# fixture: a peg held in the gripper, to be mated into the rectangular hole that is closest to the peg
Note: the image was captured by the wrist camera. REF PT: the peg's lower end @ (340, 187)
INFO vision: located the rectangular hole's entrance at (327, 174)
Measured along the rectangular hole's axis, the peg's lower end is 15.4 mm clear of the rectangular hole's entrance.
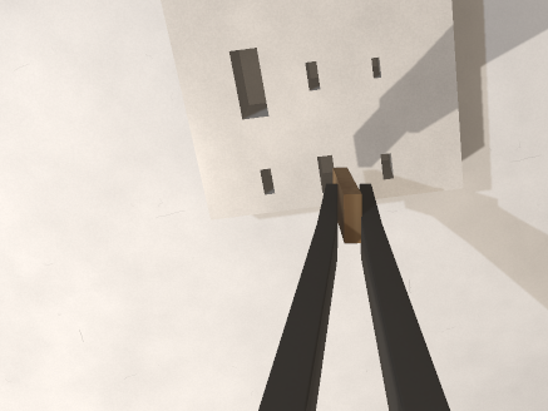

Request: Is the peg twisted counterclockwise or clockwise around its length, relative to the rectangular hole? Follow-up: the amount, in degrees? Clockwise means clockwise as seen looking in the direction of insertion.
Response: Clockwise, 7°
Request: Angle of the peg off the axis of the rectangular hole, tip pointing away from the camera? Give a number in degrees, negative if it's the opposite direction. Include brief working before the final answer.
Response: Tip at (340, 187)
30 mm back along its center line: (349, 209)
If it were straight, that would be at (342, 228)
The difference has a component of 17.6 px toward the camera
At about 2.77 px/mm, that's 17.6 / 2.77 = 6.4 mm
Its rear end leans asin(6.4 / 30) = 12° that way, so its tip points away from the camera
Answer: +12
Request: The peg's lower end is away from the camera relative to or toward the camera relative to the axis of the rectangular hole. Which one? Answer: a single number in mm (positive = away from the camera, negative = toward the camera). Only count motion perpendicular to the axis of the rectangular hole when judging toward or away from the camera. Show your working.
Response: Tip at (340, 187), rectangular hole at (327, 174)
Gap along the axis ≈ 15.4 mm
Pushed straight in, it lands at (339, 170)
Its miss has a component of 3.3 px toward the camera
Scale that way ≈ 2.28 px/mm
Offset = 3.3 / 2.28 = 1.4 mm
Answer: -1.4
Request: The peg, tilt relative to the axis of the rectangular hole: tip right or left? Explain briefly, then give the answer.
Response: Tip at (340, 187)
30 mm back along its center line: (349, 209)
If it were straight, that would be at (342, 228)
The difference has a component of 7.1 px right
At about 3.12 px/mm, that's 7.1 / 3.12 = 2.3 mm
Its rear end leans asin(2.3 / 30) = 4° that way, so its tip points left
Answer: Left
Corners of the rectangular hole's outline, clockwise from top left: (316, 156), (332, 155), (337, 190), (322, 192)
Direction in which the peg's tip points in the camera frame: [-0.10, -0.10, 0.99]
